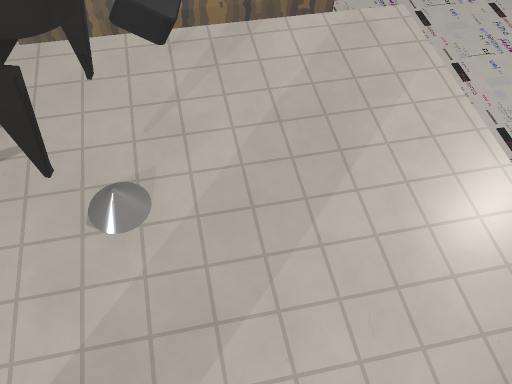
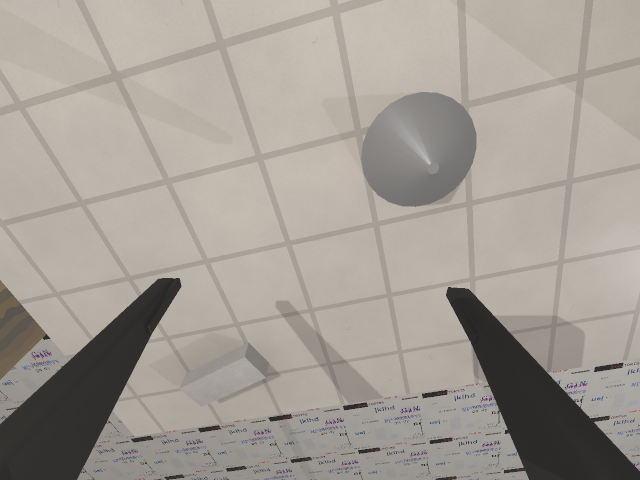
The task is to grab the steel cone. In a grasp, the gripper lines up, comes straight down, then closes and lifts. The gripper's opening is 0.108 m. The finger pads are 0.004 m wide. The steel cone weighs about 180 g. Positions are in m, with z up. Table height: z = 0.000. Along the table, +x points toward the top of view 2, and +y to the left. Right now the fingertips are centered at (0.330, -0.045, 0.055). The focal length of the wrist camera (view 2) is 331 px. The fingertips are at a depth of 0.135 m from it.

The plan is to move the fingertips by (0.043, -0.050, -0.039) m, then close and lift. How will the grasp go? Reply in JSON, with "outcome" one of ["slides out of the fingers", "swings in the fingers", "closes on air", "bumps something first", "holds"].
{"outcome": "slides out of the fingers"}

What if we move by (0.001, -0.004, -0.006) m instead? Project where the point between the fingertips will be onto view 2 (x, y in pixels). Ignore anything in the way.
(323, 274)

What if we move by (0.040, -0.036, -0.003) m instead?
(413, 189)
